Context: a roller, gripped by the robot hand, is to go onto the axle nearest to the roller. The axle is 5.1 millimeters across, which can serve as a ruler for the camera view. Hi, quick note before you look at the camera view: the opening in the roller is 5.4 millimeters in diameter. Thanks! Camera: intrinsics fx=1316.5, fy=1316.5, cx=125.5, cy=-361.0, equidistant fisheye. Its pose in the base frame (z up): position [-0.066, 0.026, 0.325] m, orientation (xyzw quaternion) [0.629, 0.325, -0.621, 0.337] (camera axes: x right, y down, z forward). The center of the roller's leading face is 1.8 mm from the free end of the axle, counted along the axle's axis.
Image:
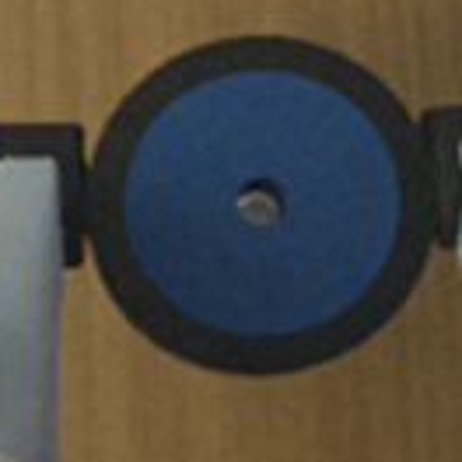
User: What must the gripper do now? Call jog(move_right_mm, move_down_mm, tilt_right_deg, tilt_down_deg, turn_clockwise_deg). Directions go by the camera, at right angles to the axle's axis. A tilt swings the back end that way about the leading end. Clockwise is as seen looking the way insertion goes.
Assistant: jog(-0.1, 0.1, 0, 0, 0)

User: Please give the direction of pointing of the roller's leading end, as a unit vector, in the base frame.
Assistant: [0.00, -1.00, 0.00]

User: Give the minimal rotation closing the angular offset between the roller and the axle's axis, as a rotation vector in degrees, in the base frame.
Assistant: [0, 0, 0]

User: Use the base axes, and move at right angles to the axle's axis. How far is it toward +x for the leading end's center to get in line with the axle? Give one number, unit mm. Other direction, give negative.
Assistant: 0.1
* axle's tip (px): [253, 218]
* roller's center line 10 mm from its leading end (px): [262, 200]
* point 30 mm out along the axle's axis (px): [278, 170]
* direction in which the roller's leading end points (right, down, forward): [0.01, 0.56, 0.83]
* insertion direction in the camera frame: [0.01, 0.56, 0.83]
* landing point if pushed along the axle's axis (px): [254, 217]
